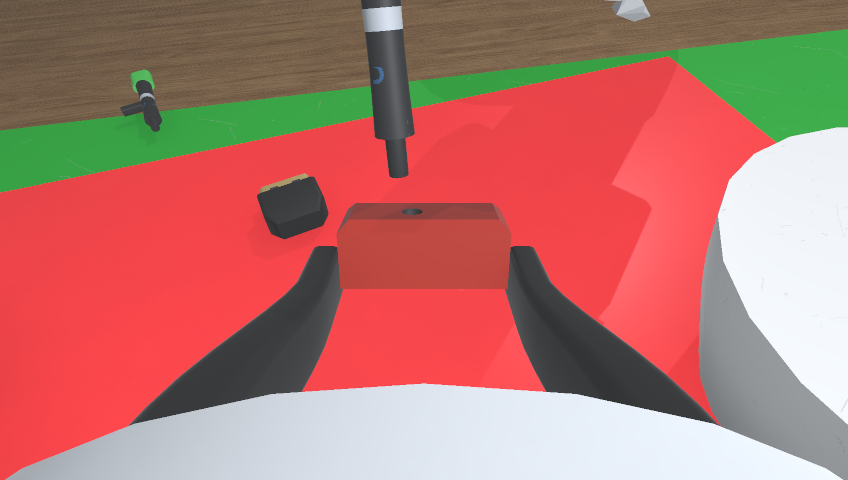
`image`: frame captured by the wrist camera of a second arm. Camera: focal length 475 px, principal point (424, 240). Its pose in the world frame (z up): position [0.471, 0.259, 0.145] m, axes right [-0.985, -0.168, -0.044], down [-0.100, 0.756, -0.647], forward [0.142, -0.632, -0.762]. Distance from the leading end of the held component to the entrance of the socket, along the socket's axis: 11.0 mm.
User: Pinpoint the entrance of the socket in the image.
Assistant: (412, 211)
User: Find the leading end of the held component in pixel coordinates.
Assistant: (399, 175)
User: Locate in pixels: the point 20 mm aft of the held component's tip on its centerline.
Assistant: (388, 72)
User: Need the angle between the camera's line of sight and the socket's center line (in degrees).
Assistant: 72
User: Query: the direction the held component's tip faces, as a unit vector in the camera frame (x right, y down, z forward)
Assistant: [0.08, 0.89, 0.44]
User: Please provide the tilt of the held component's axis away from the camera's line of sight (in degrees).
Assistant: 72
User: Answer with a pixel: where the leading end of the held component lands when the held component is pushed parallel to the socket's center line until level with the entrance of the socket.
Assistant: (400, 225)
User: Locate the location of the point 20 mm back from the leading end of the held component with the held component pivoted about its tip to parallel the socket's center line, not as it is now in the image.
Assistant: (396, 71)
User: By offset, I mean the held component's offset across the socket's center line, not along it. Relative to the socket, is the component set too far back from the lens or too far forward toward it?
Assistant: Too far forward toward the lens, 9 mm.
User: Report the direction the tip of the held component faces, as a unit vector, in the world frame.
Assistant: [-0.10, 0.39, -0.92]
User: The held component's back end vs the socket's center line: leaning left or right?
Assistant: Left
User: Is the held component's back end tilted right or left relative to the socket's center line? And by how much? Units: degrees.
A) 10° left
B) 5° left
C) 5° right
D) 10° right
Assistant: B
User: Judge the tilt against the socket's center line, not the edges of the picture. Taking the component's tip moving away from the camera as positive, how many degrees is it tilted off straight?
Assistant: 4°
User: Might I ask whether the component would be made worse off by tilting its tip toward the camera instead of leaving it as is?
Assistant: No
